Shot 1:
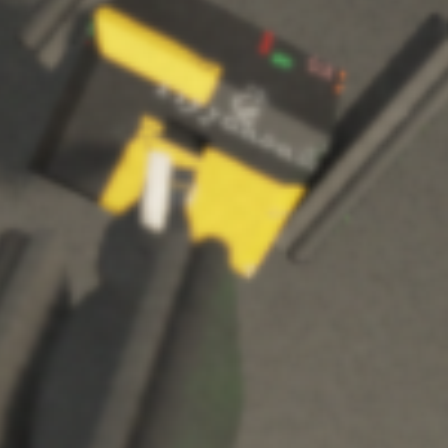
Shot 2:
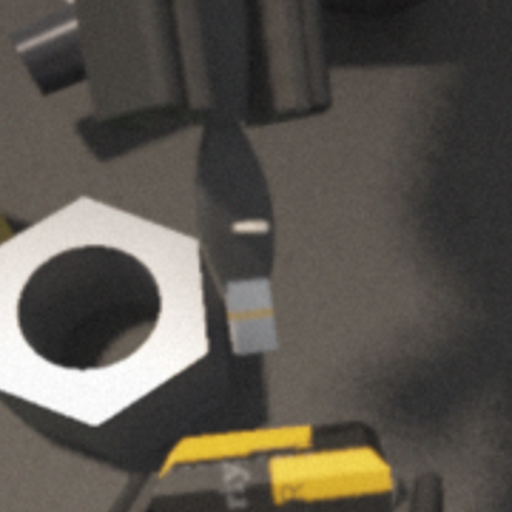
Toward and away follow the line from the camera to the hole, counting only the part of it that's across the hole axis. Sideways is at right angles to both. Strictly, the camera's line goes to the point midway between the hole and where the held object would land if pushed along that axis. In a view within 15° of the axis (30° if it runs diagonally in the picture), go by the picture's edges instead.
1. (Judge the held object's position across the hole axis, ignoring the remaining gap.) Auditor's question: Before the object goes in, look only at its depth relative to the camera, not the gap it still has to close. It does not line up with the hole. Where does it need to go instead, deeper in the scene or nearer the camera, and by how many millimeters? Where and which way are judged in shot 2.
Deeper in the scene, 3 mm

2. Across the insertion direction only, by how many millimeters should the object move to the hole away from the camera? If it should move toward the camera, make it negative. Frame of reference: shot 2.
+3 mm

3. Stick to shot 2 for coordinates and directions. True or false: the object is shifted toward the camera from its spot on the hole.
True
